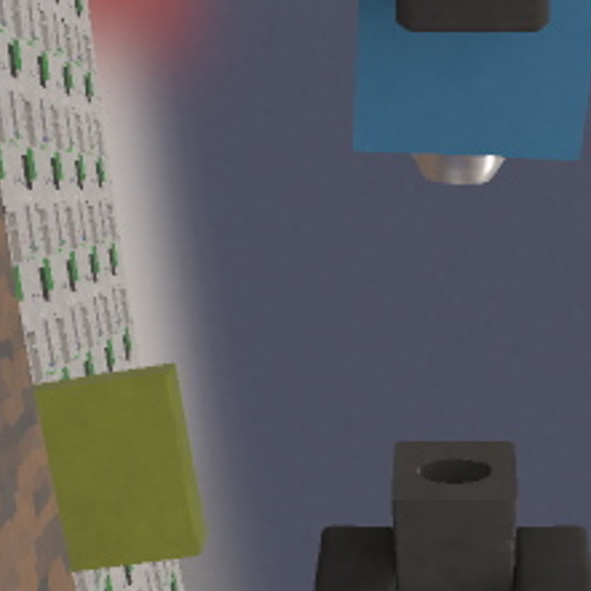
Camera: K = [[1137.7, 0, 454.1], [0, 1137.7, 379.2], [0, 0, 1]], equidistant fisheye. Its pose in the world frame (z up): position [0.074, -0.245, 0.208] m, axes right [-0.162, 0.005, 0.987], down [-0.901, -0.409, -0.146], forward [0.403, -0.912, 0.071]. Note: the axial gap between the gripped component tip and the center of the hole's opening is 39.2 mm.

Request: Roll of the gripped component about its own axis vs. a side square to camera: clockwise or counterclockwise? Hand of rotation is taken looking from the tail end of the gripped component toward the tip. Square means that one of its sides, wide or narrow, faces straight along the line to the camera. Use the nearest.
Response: counterclockwise
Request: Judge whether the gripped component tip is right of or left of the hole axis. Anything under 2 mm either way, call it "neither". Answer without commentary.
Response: neither
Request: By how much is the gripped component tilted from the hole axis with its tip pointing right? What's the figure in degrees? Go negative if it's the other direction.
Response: -4
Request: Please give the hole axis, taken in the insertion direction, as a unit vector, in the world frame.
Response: [-0.46, -0.88, -0.07]
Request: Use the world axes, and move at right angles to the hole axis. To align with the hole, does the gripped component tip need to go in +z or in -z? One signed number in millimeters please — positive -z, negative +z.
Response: -1
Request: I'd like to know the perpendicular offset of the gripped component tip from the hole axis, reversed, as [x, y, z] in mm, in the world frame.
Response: [4.7, -2.5, 0.6]
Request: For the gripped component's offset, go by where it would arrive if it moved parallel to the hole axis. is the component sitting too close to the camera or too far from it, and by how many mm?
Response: too close to the camera, 5 mm
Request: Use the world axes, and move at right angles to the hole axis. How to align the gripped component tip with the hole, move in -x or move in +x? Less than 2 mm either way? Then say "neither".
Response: +x
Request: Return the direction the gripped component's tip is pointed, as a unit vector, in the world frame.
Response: [-0.44, -0.88, -0.15]
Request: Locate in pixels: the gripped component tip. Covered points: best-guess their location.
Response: (457, 176)
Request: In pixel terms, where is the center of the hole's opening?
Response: (454, 470)
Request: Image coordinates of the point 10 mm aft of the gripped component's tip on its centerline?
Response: (466, 69)
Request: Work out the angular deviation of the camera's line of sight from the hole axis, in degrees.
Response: 47
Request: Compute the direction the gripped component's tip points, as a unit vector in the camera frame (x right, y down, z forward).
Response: [-0.08, 0.78, 0.62]
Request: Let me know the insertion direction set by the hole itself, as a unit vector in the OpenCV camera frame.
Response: [0.00, 0.79, 0.62]
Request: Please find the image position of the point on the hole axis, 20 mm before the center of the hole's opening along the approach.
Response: (454, 322)
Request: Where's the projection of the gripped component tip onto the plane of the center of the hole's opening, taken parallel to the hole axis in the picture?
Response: (456, 504)
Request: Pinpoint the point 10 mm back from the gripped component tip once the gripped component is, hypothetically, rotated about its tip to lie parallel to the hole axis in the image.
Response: (457, 69)
